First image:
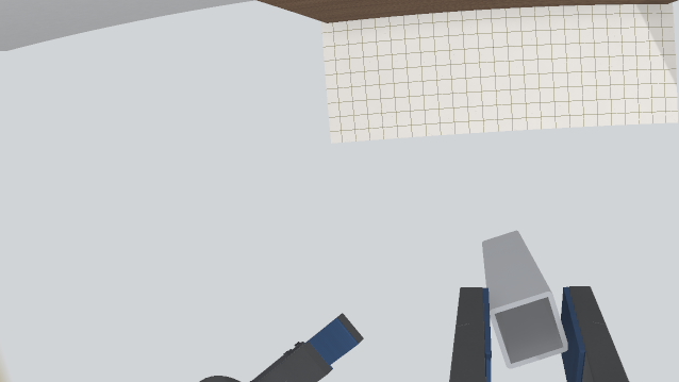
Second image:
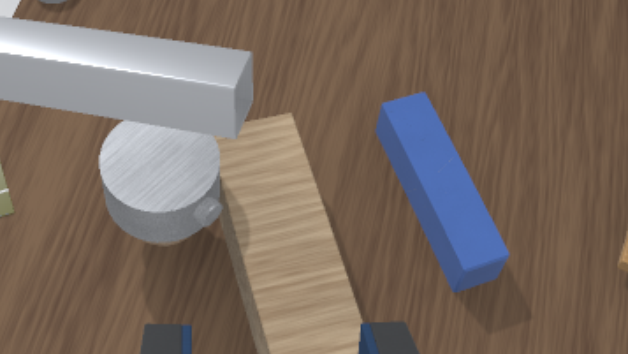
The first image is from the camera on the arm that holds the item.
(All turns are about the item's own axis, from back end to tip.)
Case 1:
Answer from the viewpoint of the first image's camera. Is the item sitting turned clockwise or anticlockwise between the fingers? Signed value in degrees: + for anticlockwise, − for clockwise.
18
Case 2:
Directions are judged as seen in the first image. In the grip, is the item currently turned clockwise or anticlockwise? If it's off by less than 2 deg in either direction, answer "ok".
anticlockwise
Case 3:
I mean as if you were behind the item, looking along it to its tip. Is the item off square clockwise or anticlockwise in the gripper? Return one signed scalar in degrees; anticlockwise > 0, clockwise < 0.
18
